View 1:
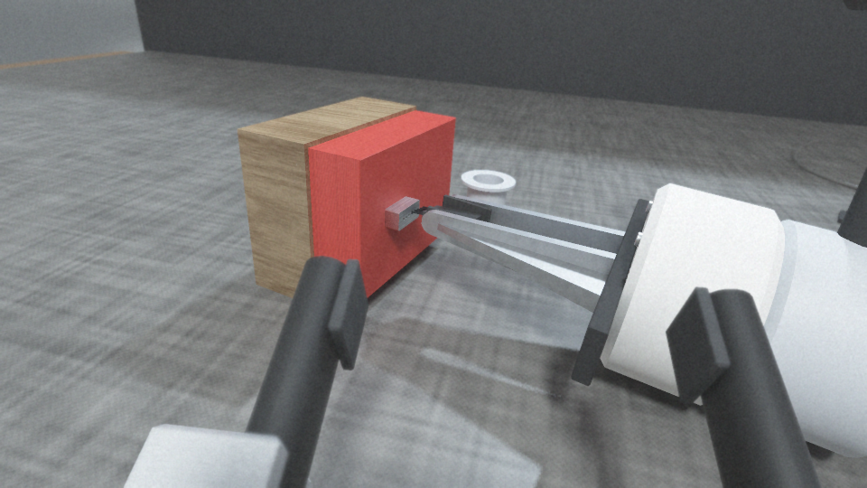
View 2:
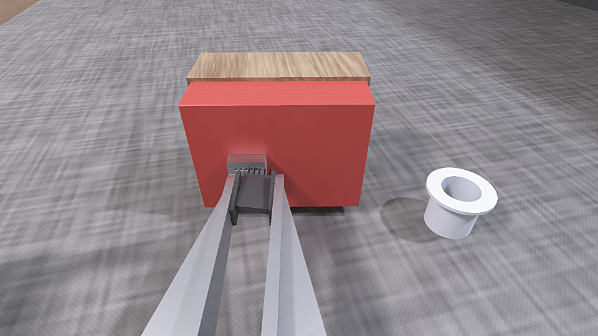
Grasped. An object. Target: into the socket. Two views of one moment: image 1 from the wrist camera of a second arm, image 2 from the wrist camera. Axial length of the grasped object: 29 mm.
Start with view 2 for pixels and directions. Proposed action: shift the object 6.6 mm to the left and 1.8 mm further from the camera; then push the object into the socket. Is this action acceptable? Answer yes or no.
No. Swing the object's tail end 3° to the right and 3° further from the camera, pivoting on its tip. Roll it 7° anticlockwise, as seen from its tail end. Then make that move, and guide it straight in.
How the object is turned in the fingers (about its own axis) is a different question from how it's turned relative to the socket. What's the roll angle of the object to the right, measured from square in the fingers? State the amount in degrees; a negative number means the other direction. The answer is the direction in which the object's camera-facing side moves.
7
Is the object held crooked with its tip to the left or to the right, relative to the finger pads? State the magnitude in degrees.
right, 1°
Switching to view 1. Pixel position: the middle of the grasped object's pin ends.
[417, 209]
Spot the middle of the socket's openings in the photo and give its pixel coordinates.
[409, 215]
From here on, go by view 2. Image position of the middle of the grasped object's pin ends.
[260, 168]
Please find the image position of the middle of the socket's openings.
[246, 169]
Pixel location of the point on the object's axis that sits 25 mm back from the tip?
[253, 203]
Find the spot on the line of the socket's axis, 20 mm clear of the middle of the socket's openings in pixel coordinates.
[241, 197]
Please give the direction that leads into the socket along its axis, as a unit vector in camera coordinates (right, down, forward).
[-0.01, -0.63, 0.78]
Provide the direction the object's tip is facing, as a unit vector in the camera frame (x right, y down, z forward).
[0.02, -0.59, 0.81]
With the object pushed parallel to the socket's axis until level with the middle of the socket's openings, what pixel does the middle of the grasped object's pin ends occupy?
[260, 168]
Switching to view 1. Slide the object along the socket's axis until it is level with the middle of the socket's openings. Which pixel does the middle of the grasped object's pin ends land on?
[416, 209]
